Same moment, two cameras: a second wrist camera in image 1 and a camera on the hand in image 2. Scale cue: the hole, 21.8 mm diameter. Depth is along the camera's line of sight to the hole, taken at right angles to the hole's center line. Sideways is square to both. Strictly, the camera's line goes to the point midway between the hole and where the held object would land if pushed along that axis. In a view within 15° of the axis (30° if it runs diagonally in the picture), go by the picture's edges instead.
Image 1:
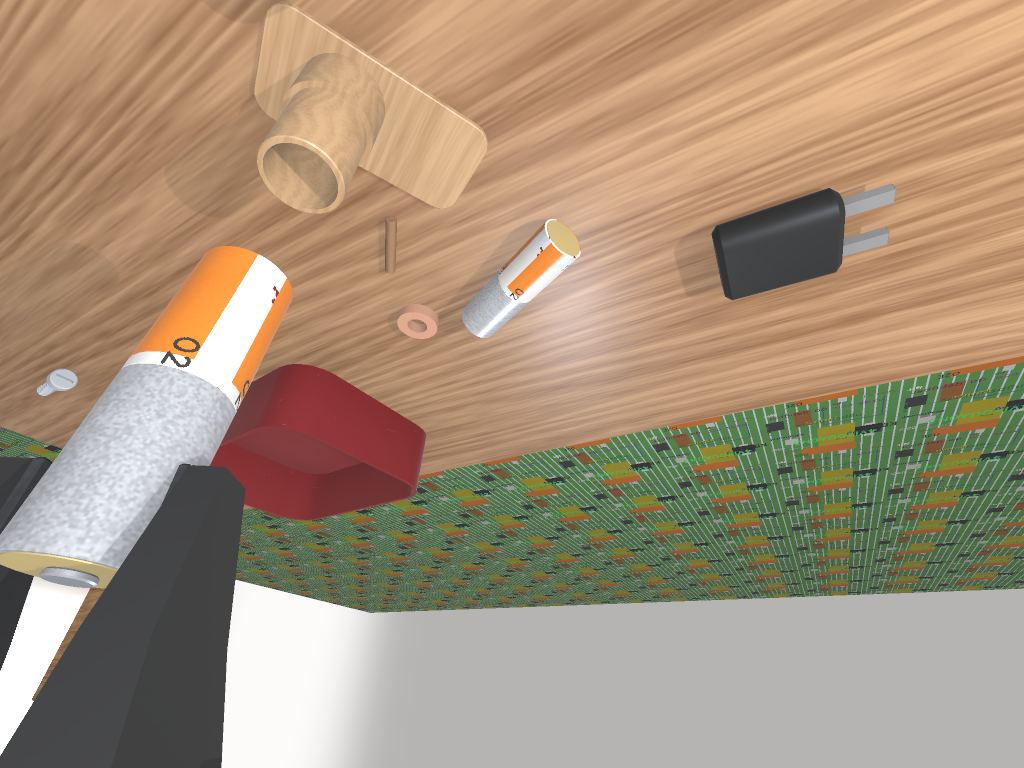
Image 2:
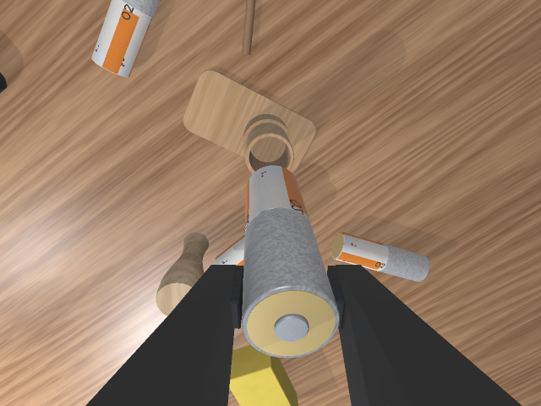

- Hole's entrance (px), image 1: (301, 178)
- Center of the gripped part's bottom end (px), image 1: (249, 280)
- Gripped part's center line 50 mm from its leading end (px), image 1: (141, 459)
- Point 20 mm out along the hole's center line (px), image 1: (279, 219)
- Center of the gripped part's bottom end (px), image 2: (272, 189)
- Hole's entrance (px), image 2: (269, 157)
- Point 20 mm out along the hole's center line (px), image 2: (272, 169)
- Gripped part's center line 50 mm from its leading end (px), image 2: (283, 267)
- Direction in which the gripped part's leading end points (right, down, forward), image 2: [-0.05, -0.45, 0.89]
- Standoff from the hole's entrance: 45 mm
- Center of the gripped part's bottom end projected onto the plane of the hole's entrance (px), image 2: (267, 158)
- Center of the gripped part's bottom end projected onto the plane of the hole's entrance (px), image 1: (304, 176)
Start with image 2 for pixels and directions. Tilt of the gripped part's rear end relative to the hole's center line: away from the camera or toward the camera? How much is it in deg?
Away, 3.2°
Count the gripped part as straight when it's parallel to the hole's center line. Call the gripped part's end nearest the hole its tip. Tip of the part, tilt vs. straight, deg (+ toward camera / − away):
3.2°
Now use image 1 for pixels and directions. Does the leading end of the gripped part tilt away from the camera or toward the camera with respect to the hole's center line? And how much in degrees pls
Away, 2.6°
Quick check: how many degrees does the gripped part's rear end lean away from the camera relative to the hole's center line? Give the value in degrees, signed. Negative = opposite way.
-2.6
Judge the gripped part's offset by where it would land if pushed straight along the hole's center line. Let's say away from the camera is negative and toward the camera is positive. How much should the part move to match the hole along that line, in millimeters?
-1 mm
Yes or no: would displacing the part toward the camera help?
No
